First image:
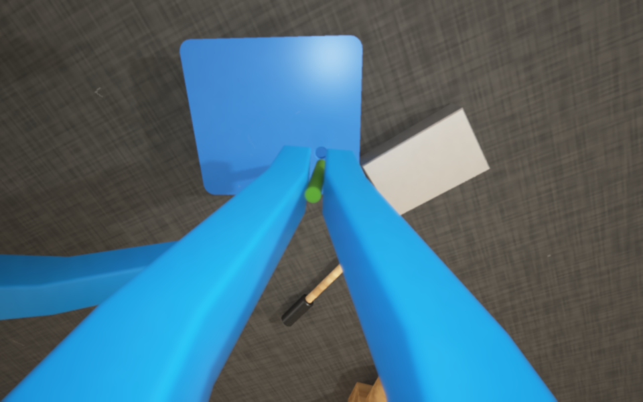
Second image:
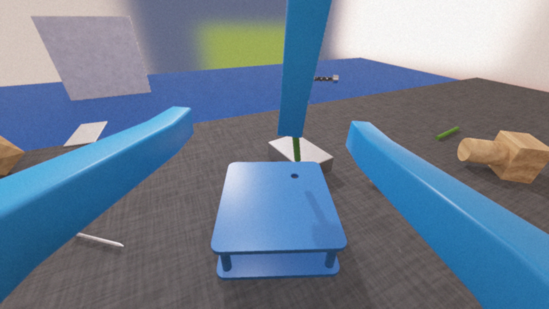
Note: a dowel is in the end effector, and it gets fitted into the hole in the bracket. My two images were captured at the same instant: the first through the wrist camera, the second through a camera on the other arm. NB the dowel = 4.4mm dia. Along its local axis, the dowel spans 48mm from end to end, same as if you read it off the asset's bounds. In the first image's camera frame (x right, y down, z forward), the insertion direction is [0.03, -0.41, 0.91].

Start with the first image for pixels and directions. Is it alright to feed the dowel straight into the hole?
No. Swing the dowel's tail end 8 deg farther from the camera, pivoting on its tip. Move the dowel 0.5 mm left and 1.1 mm closer to the camera. Then guide it straight in.

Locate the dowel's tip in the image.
(321, 164)

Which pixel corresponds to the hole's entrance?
(321, 153)

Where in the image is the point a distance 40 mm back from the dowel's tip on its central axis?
(314, 187)

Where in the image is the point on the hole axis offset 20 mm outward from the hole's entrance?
(319, 167)

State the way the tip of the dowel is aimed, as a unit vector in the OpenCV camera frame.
[0.05, -0.28, 0.96]

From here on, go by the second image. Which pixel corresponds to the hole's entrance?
(294, 175)

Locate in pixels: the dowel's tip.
(297, 159)

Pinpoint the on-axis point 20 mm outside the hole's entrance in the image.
(296, 151)

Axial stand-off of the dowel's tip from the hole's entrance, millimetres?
12.8 mm

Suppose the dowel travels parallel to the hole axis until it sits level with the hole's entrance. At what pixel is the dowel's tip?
(296, 175)

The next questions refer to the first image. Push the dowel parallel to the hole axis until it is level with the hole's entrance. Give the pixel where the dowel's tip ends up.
(322, 155)

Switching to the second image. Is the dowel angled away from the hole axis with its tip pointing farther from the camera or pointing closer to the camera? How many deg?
farther, 2 deg
